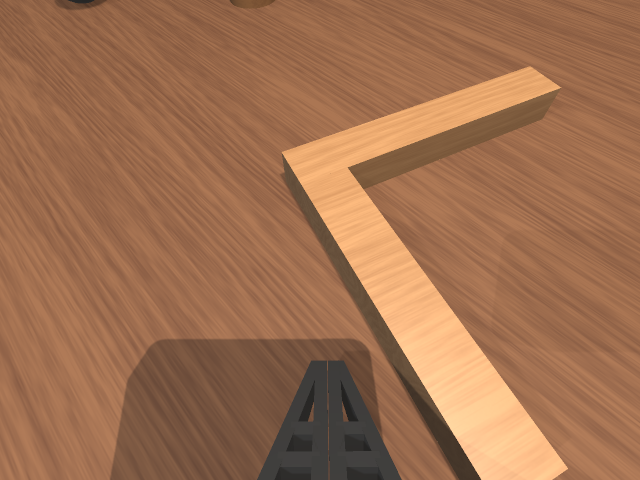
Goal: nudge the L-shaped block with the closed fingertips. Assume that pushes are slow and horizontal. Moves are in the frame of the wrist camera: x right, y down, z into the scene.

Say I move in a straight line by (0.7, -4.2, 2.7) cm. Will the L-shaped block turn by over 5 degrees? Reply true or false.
false

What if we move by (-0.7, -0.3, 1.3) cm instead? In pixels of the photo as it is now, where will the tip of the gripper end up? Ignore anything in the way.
(306, 343)

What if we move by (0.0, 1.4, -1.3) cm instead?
(328, 437)

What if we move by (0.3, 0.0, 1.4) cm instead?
(335, 351)

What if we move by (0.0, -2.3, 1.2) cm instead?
(326, 283)

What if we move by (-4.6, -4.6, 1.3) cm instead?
(189, 213)
